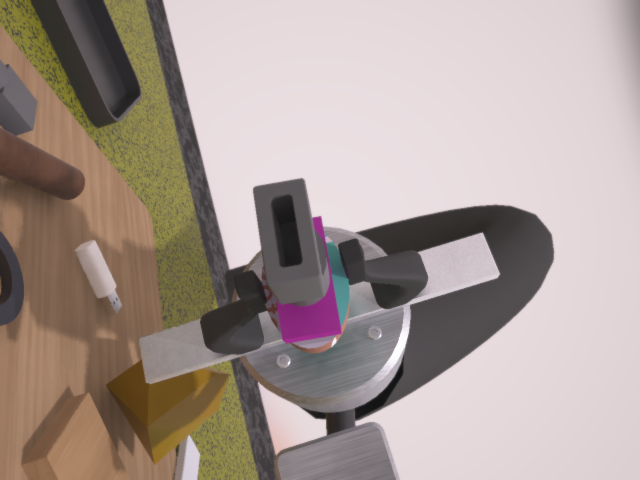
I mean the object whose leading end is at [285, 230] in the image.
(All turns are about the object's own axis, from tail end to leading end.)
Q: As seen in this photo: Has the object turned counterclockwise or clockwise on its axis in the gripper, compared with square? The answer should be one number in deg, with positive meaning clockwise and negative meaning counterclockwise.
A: 6.8
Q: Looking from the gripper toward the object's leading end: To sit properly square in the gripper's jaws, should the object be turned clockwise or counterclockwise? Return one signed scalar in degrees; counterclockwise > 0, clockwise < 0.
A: -6.8
